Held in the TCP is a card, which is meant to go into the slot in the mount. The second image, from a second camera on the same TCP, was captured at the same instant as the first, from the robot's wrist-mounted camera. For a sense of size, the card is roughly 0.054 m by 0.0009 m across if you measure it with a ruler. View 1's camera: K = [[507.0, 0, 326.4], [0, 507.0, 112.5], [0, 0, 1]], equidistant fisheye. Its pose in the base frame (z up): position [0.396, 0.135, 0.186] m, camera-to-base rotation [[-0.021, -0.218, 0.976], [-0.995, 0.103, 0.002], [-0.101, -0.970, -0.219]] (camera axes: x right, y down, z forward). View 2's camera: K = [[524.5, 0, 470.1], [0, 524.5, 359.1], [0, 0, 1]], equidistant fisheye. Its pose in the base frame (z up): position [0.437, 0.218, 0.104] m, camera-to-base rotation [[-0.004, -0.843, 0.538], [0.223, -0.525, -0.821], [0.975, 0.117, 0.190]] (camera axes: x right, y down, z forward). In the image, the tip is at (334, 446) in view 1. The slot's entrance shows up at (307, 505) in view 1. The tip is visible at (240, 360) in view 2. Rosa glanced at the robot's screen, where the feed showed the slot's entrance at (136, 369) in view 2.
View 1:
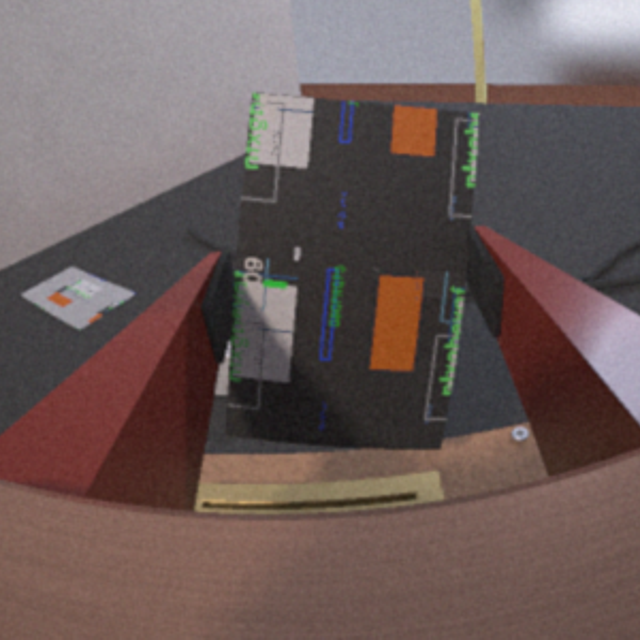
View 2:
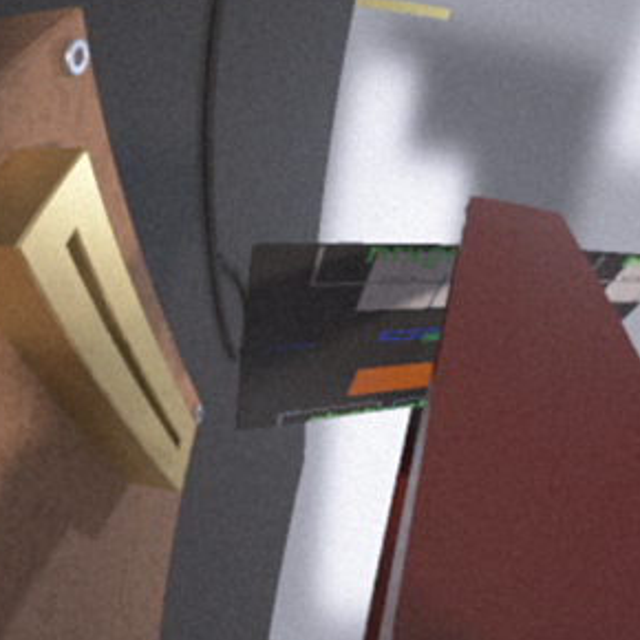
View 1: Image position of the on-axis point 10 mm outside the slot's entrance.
(301, 484)

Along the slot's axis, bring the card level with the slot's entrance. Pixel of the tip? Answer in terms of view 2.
(166, 350)

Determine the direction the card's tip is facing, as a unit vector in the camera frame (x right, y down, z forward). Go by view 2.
[-0.85, 0.09, -0.52]

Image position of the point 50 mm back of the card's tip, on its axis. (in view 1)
(353, 256)

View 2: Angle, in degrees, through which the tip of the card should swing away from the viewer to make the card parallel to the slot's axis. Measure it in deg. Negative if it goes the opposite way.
20

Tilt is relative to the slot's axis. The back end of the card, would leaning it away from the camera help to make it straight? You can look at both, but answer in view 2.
No

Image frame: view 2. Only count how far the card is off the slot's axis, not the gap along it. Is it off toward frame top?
Yes

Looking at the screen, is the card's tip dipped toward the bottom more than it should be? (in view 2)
Yes

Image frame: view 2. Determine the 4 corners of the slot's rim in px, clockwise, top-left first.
(76, 231), (181, 438), (179, 449), (68, 245)

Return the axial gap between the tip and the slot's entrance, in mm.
13.8 mm

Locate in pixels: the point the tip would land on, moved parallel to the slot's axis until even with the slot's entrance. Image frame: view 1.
(338, 477)

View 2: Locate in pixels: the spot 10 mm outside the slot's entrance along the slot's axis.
(195, 377)

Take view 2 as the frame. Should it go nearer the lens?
Yes

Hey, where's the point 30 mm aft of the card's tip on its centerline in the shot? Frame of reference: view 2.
(402, 346)

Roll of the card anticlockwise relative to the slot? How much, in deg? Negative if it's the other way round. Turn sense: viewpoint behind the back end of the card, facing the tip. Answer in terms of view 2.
0

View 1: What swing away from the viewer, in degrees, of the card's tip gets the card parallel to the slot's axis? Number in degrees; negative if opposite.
19

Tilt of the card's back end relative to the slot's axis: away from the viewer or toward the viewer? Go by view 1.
away

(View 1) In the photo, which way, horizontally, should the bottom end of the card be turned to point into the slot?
Right

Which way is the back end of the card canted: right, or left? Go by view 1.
It's canted right.
